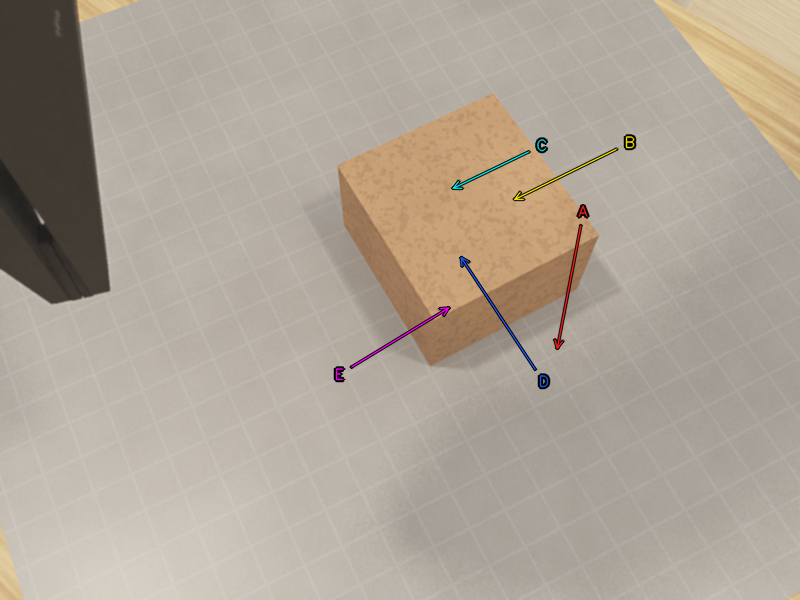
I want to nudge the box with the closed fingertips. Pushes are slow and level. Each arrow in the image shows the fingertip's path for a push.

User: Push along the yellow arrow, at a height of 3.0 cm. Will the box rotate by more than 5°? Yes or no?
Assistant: No
